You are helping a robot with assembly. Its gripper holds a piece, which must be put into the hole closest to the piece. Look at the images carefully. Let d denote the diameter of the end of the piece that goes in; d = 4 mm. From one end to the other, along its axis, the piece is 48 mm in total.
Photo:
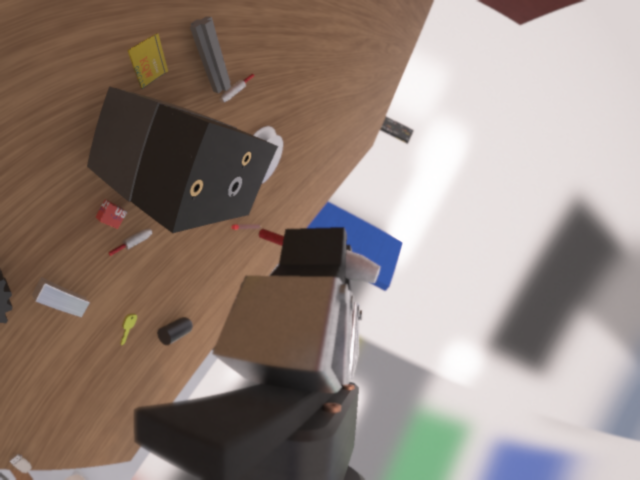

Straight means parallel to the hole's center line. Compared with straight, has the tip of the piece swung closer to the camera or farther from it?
farther
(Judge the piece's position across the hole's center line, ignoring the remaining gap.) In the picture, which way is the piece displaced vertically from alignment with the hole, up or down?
Down
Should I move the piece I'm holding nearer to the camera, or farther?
I should move it farther.
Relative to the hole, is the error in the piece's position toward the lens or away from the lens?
Toward the lens
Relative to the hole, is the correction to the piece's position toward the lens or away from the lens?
Away from the lens
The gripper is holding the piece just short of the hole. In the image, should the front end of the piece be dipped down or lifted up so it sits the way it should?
up
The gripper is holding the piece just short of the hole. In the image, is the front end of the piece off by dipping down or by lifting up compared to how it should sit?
down
